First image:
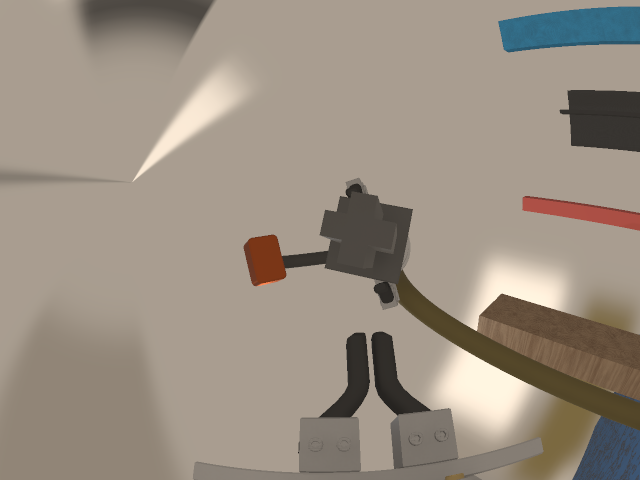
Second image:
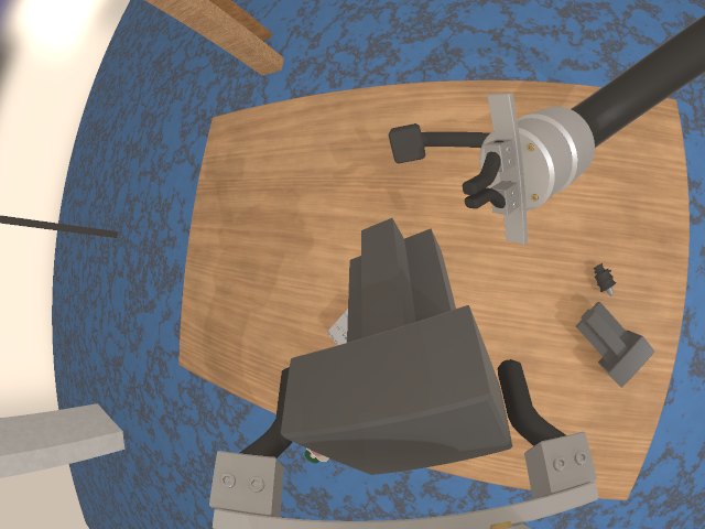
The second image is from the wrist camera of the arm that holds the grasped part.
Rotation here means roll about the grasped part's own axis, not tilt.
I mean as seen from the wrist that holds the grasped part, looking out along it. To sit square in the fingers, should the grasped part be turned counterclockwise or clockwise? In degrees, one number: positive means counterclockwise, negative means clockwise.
-28.3
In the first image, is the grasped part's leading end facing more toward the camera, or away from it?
Toward
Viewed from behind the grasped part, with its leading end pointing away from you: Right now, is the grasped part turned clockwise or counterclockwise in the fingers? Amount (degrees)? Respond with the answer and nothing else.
28.3° counterclockwise
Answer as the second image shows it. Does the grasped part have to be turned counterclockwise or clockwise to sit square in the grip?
Clockwise
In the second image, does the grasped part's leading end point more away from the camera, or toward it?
Away
